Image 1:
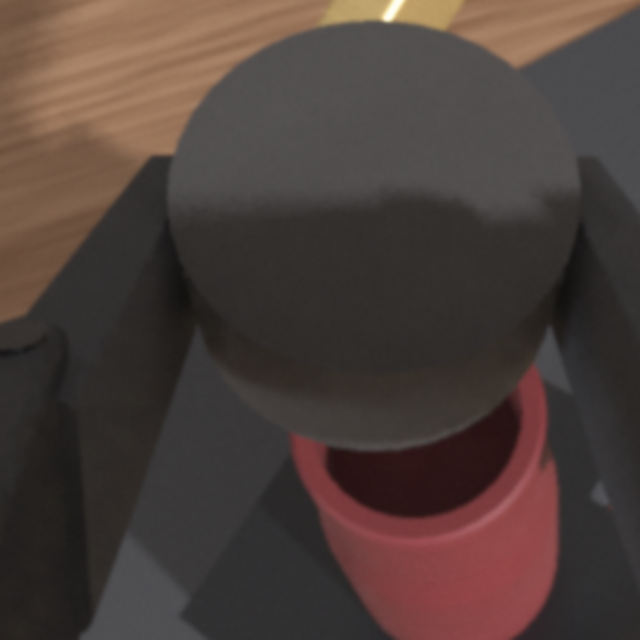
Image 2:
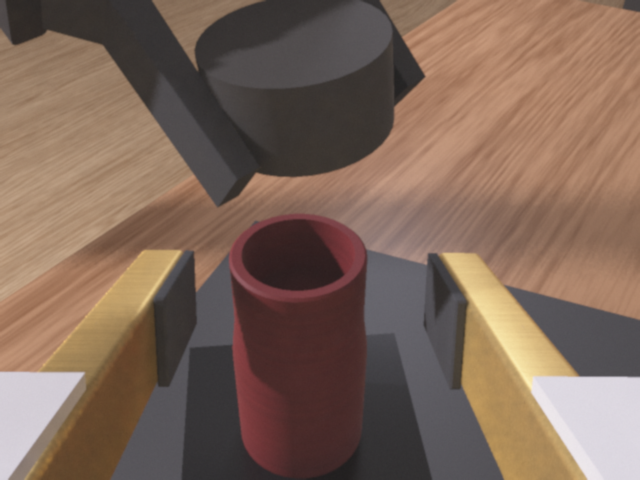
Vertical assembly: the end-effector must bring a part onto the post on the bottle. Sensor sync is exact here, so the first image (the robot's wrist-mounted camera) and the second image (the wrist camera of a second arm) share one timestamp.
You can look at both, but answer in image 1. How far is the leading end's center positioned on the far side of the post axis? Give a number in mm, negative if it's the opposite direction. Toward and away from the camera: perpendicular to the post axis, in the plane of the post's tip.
2.0
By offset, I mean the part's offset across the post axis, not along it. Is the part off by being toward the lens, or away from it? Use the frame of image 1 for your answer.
Away from the lens, 2.0 mm.
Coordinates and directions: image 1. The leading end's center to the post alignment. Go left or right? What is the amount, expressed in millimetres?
Right, 0.4 mm
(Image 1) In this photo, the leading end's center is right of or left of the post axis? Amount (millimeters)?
Left, 0.4 mm
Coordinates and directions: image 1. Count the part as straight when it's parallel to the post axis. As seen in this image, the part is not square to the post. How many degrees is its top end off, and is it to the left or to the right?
7 degrees, to the right
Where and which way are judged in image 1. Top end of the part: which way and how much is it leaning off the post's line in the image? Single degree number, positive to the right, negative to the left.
7°
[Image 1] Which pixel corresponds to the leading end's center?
x=375, y=275
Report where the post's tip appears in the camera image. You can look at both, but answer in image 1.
x=416, y=411
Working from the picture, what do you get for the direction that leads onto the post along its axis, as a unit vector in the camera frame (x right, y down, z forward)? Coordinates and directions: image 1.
[0.10, 0.55, 0.83]
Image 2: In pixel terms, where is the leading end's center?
x=303, y=122
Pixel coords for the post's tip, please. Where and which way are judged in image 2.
x=298, y=252
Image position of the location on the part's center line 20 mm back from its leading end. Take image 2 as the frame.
x=293, y=39
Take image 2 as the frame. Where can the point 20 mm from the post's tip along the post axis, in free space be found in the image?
x=297, y=188
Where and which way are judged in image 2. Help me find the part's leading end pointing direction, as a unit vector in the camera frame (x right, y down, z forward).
[0.09, 0.73, 0.68]
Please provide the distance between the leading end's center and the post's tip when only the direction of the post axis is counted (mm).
38.4 mm
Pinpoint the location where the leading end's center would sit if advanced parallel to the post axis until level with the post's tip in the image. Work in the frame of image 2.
x=305, y=254
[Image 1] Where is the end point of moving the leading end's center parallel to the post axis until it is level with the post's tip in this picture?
x=409, y=399
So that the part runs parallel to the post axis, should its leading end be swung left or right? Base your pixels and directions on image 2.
Left
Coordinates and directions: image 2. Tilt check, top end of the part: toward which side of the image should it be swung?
Right
